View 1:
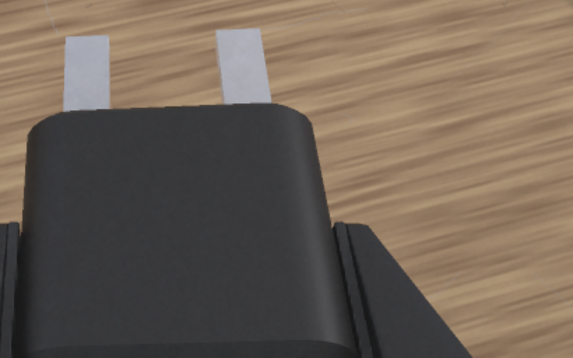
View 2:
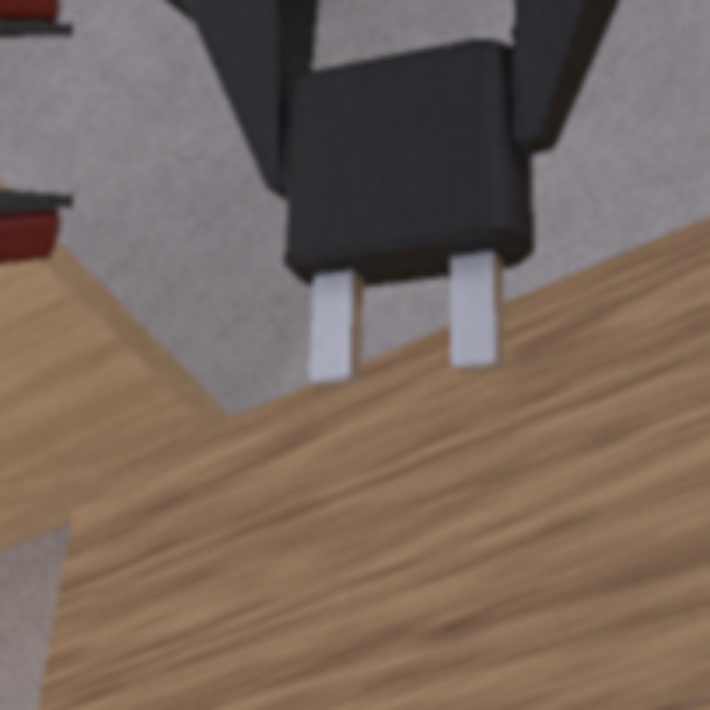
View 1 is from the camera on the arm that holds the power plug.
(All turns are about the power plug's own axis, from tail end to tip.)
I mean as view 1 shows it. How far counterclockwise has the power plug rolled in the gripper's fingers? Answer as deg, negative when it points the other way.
+4.2
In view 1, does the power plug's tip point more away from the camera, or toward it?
Away
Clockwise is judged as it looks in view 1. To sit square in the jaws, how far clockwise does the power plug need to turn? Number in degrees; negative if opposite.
+4.2
